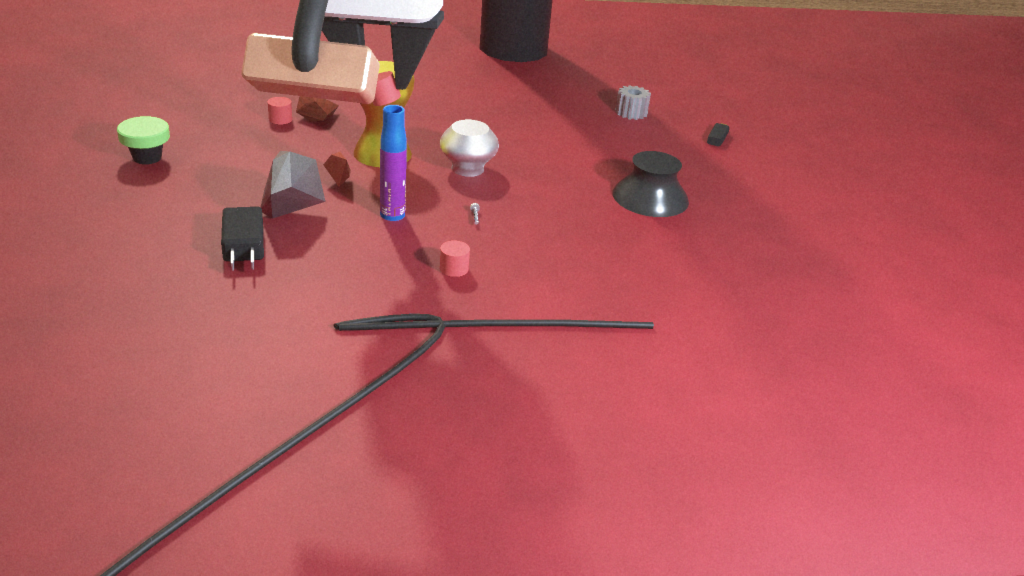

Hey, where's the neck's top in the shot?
[393, 109]

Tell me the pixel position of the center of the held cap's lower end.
[387, 100]

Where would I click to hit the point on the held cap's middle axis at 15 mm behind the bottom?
[379, 79]

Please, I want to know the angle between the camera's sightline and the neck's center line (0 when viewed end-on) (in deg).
65°

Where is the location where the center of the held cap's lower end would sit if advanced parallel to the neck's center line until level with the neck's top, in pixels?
[387, 110]

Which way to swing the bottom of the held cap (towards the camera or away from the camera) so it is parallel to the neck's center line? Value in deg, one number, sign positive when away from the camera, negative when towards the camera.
8

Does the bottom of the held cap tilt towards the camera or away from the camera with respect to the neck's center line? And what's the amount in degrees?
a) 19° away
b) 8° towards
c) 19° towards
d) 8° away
b

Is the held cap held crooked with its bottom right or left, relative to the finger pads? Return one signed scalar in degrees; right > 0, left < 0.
18

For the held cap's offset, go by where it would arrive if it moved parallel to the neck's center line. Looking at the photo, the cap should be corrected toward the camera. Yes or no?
No

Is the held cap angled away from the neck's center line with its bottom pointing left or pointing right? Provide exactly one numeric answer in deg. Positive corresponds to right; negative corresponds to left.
20

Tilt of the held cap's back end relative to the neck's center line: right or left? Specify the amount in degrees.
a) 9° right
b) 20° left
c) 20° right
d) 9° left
b

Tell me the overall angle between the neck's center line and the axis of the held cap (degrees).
22°
